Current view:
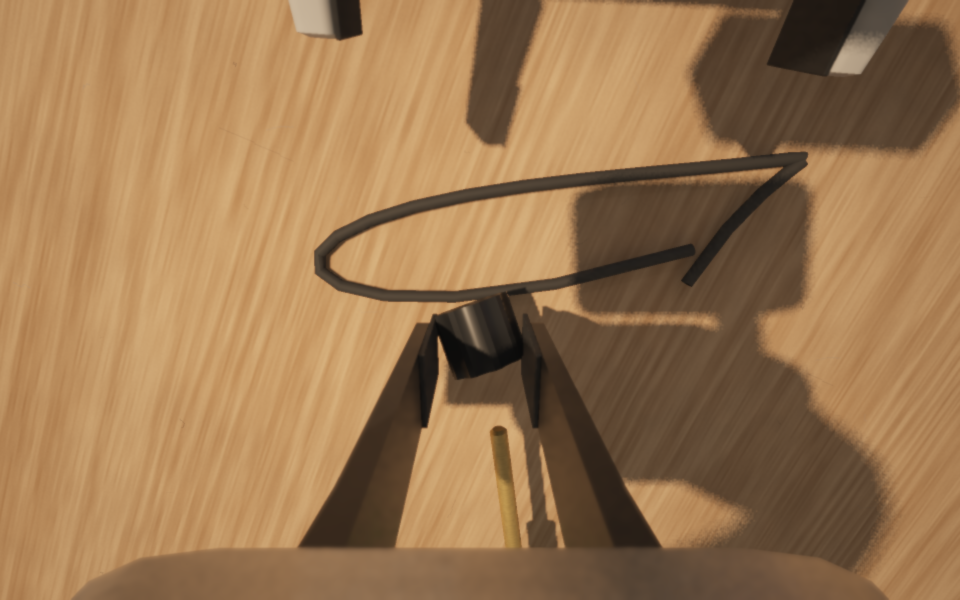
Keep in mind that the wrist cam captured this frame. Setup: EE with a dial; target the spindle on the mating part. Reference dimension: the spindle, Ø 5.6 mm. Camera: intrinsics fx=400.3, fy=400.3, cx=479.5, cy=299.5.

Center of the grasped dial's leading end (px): (489, 364)
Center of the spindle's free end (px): (498, 428)
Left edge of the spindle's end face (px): (492, 429)
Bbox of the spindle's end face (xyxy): [492, 425, 503, 431]
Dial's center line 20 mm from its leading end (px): (468, 304)
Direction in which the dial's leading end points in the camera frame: [0.33, 0.94, 0.04]
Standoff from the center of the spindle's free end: 19.8 mm
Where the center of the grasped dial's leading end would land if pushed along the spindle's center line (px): (497, 421)

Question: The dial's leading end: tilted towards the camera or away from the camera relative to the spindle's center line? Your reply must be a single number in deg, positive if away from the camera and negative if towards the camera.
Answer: -9

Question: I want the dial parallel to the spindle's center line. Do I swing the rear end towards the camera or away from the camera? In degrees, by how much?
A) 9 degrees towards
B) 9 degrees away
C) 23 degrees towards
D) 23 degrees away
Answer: A

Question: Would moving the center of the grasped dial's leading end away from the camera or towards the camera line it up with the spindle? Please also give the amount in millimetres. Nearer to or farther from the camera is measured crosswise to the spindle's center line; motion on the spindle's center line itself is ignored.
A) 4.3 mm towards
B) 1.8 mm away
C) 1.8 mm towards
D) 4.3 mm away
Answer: A

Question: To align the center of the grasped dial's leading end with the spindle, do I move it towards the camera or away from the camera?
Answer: Towards

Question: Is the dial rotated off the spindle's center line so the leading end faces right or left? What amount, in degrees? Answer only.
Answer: Right, 12 degrees

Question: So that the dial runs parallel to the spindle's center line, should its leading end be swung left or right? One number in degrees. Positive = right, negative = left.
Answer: -12
